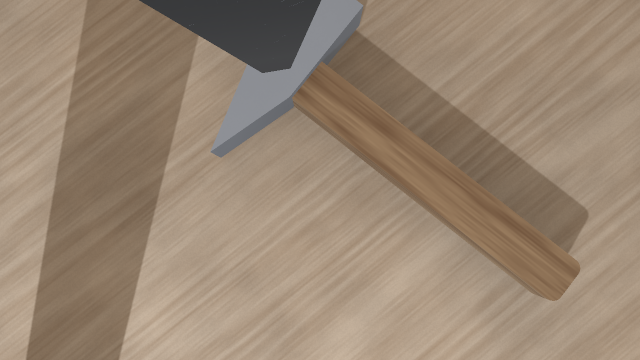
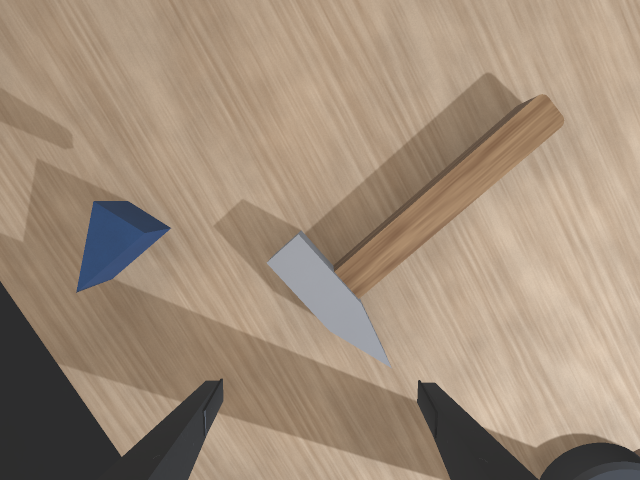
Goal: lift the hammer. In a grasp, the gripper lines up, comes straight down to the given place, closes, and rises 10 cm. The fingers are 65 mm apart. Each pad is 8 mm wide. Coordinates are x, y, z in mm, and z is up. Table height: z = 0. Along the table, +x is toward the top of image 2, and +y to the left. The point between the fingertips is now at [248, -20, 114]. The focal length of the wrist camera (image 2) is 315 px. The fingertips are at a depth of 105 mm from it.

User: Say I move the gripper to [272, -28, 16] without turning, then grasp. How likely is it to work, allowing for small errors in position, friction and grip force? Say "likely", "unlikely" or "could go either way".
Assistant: unlikely

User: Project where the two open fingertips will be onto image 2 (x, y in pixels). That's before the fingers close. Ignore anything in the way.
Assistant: [282, 262] and [385, 263]

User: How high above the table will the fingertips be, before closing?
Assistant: 16 mm

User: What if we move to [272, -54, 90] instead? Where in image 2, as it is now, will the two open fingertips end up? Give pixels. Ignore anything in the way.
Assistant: [324, 298] and [487, 300]

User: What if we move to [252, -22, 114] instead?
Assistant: [229, 378] and [424, 380]

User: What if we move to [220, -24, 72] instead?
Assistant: [261, 391] and [397, 392]

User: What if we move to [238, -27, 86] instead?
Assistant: [261, 373] and [413, 375]
